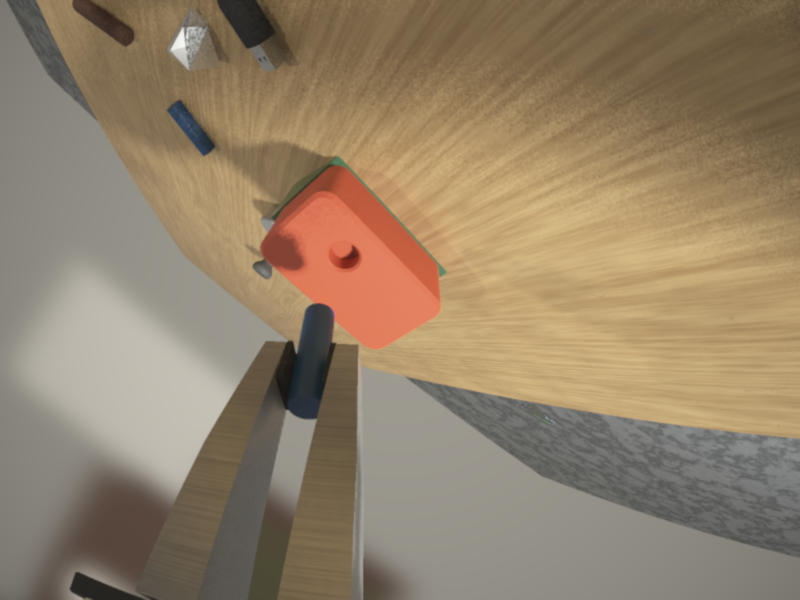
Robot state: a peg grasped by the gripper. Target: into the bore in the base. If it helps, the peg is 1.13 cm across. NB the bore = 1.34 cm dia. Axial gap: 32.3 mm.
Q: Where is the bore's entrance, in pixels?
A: [343, 257]
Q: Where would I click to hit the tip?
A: [319, 315]
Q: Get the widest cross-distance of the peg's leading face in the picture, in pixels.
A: 31
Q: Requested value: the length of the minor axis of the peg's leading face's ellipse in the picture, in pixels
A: 24
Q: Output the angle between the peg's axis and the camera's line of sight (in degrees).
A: 40
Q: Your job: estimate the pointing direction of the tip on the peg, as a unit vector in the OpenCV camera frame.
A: [-0.05, -0.60, 0.80]
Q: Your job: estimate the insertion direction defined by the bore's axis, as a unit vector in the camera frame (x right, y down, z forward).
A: [0.04, -0.60, 0.80]
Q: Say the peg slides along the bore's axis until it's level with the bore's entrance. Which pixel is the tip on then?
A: [334, 267]
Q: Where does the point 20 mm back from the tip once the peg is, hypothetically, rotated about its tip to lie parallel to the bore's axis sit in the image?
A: [308, 353]
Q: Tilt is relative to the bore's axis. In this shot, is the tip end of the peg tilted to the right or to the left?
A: It's tilted to the left.
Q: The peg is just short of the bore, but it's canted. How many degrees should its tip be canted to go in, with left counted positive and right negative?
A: -5°
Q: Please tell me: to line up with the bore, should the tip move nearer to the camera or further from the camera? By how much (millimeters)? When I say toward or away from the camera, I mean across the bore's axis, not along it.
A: 6.3 mm nearer
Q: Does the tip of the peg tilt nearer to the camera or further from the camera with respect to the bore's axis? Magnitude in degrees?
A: 2 deg further
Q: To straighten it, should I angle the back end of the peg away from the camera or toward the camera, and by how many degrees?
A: Away from the camera, 2 degrees
